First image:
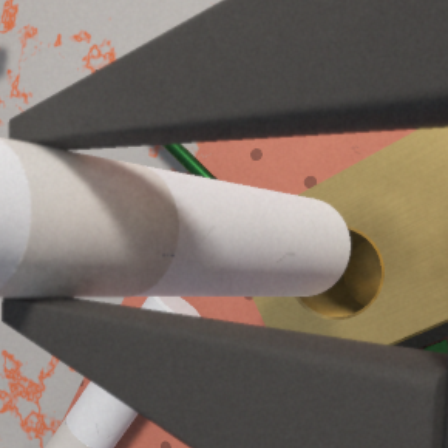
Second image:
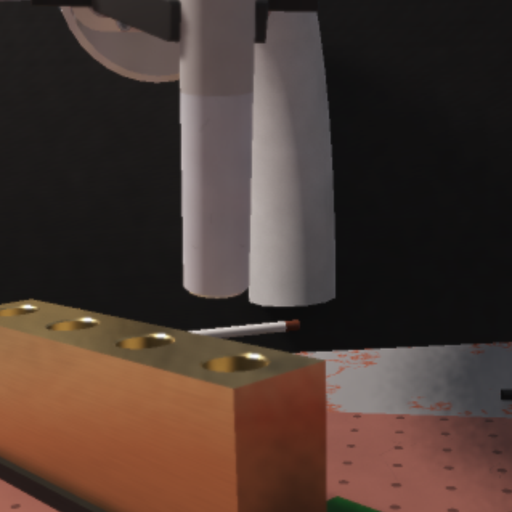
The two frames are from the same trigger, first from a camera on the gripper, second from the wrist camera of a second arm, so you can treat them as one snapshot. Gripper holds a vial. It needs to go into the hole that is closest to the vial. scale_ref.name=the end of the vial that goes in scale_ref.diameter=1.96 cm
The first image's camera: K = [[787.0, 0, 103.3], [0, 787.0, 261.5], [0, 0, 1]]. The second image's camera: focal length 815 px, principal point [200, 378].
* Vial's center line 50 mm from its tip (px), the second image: [216, 113]
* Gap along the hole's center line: 23.7 mm
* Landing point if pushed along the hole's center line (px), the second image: [219, 363]
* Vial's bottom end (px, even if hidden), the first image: [306, 247]
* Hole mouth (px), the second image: [234, 362]
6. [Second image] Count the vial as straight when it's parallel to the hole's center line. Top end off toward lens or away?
toward
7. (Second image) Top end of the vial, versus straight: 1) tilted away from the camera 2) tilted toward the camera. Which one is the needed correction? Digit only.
1
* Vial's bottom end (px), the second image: [216, 287]
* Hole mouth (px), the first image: [334, 272]
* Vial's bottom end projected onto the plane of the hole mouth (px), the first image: [336, 251]
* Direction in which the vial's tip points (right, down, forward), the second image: [0.01, 0.89, 0.45]
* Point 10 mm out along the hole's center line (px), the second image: [233, 330]
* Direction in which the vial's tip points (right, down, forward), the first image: [0.67, 0.03, 0.74]
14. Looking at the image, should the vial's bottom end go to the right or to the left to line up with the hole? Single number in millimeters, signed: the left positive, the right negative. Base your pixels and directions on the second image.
-4.6
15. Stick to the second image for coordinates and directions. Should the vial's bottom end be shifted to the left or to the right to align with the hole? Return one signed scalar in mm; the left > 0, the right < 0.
-4.6
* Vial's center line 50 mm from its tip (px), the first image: [149, 232]
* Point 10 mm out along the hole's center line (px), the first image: [322, 271]
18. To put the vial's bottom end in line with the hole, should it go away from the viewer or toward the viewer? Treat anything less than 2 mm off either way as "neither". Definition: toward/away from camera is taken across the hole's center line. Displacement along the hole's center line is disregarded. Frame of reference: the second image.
neither
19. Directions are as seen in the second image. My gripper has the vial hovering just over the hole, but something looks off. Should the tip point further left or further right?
Further right.
